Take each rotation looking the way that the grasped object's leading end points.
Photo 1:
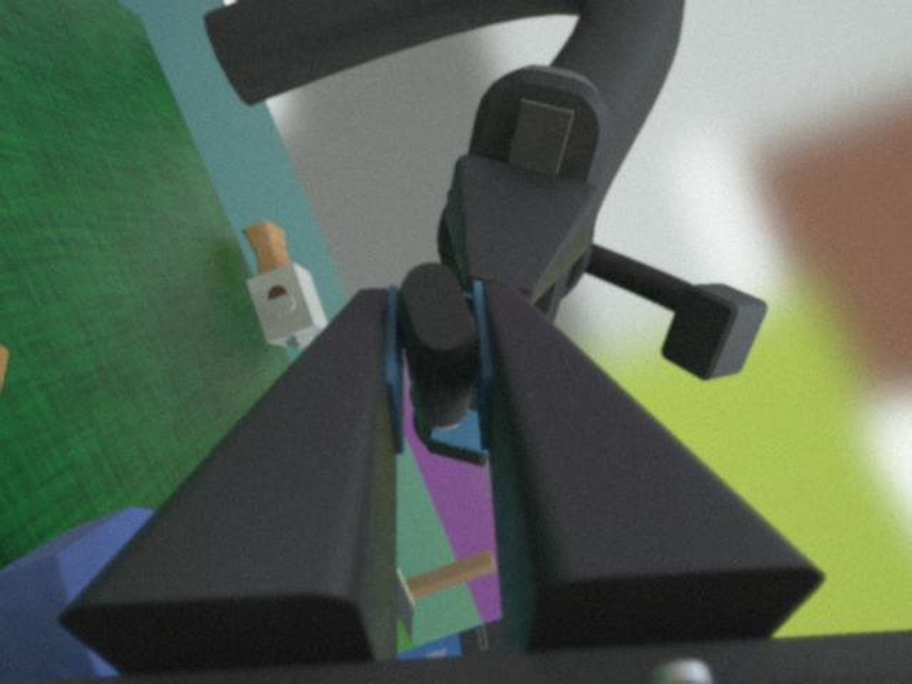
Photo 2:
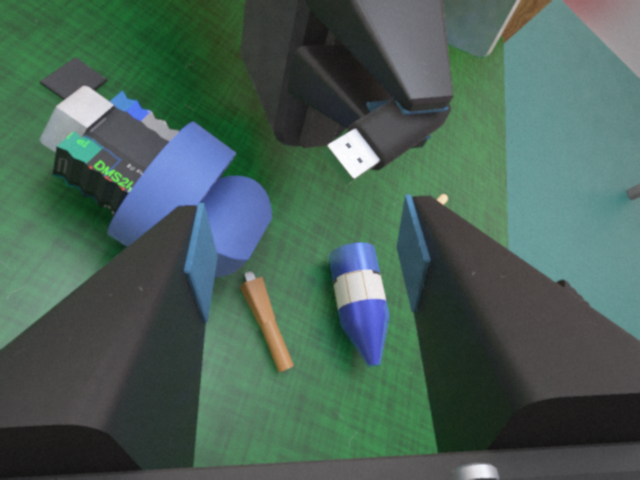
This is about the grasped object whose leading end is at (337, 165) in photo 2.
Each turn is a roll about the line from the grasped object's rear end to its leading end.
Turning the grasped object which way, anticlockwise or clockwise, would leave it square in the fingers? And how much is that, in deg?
clockwise, 16 degrees
